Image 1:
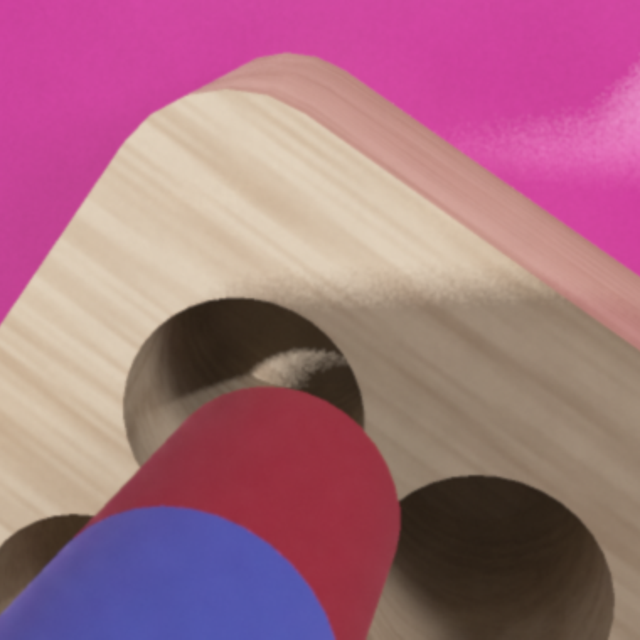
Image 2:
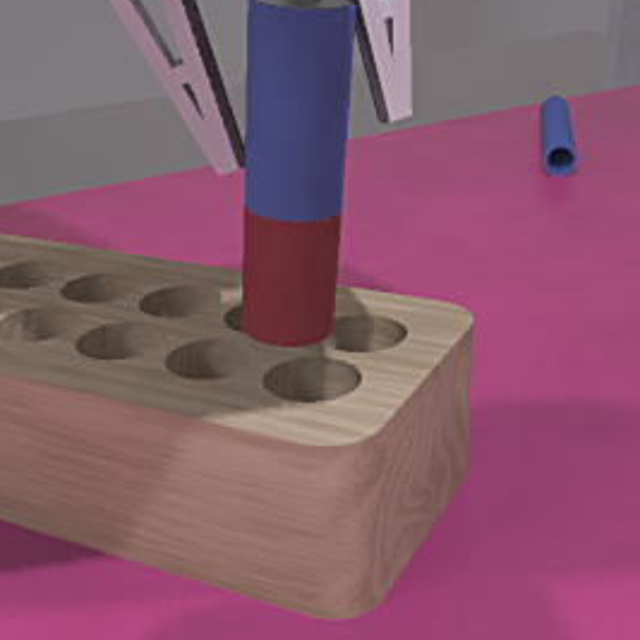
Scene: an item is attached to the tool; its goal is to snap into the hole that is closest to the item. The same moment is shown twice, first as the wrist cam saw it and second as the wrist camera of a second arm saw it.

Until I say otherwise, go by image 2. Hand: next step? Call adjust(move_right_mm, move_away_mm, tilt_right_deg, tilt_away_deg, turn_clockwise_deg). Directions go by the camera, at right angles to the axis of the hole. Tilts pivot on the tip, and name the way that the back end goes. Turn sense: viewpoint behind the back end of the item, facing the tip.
adjust(5.1, -3.1, -5, 2, 0)
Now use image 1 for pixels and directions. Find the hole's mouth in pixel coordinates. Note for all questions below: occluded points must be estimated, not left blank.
(241, 416)
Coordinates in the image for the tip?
(276, 506)
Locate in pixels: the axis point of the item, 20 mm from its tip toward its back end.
(216, 605)
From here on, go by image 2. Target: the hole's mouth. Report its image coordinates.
(312, 378)
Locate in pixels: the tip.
(287, 327)
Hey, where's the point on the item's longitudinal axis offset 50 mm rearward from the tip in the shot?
(297, 104)
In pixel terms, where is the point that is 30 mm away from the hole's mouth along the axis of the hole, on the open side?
(307, 255)
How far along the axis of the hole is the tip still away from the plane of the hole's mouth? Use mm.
11.7 mm
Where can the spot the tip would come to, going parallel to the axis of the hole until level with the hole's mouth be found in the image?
(290, 373)
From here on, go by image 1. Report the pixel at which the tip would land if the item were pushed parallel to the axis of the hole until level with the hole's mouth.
(292, 456)
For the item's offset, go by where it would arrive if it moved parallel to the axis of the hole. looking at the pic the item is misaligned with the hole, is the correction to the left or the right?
to the left
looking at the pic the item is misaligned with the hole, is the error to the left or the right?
to the right
